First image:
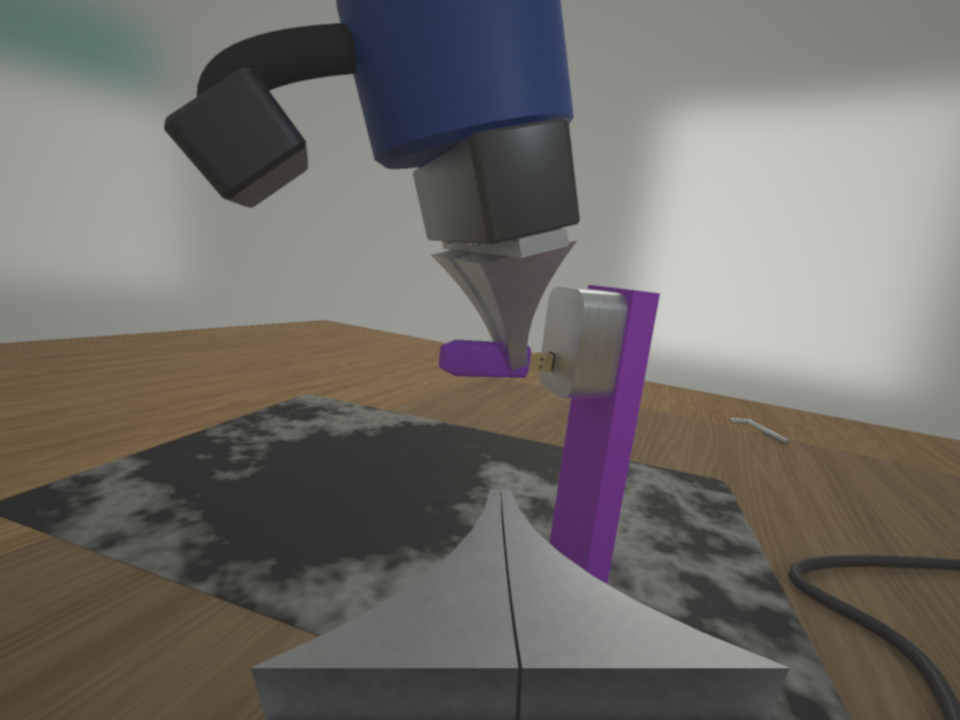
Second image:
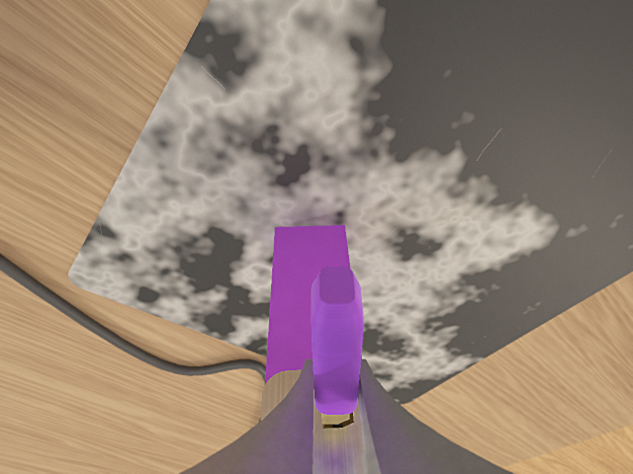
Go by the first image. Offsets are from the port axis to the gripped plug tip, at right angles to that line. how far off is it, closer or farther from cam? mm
closer, 0.7 mm
